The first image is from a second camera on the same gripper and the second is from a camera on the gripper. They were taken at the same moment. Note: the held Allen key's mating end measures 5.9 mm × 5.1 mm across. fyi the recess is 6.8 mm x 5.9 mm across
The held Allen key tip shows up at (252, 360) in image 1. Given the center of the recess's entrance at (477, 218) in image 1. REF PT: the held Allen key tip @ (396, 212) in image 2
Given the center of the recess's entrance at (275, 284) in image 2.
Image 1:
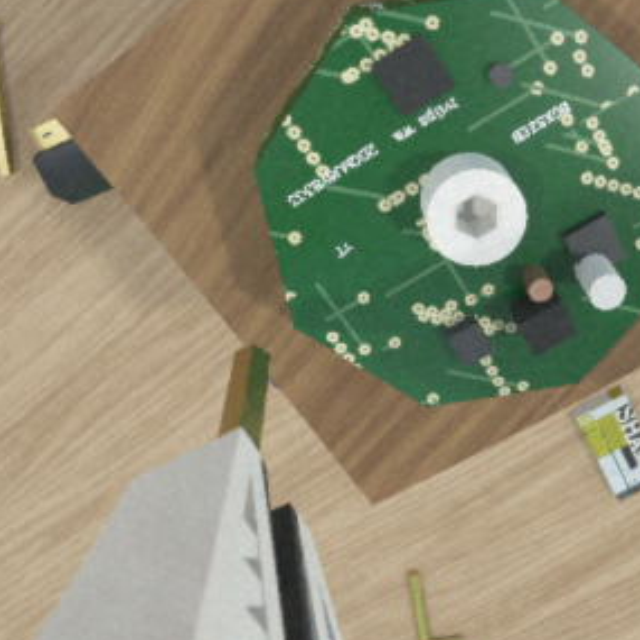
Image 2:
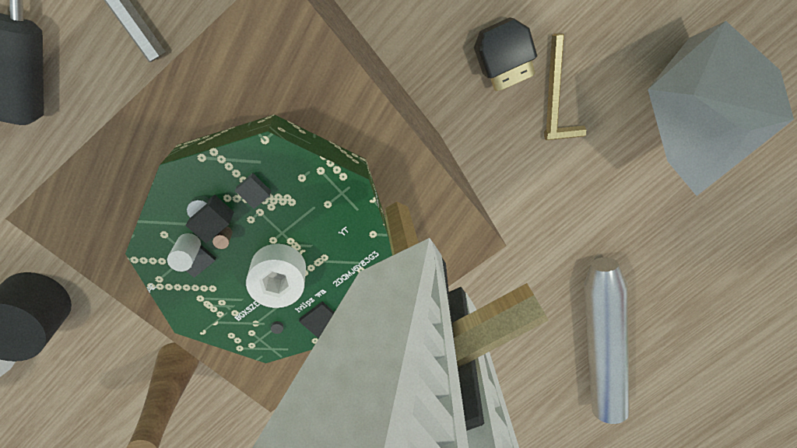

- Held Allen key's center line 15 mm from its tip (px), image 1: (243, 421)
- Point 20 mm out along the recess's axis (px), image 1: (505, 280)
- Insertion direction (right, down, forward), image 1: [0.14, -0.55, 0.82]
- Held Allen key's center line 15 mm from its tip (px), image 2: (404, 244)
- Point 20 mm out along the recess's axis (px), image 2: (265, 335)
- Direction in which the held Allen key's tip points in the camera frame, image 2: [-0.11, -0.45, 0.89]
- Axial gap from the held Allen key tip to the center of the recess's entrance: 0.7 cm
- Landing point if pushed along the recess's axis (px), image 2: (393, 200)
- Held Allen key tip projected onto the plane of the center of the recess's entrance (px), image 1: (256, 337)

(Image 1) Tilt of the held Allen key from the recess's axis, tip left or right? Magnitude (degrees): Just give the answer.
0°

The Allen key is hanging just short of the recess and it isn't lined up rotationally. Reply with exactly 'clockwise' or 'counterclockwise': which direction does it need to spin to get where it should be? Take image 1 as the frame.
counterclockwise

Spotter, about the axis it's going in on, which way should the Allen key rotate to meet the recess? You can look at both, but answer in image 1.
Counterclockwise

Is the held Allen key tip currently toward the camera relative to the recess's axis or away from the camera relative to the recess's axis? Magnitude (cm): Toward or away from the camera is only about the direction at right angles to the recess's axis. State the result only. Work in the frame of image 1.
Away, 1.6 cm

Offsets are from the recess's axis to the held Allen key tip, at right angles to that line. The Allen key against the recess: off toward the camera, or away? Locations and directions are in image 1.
away
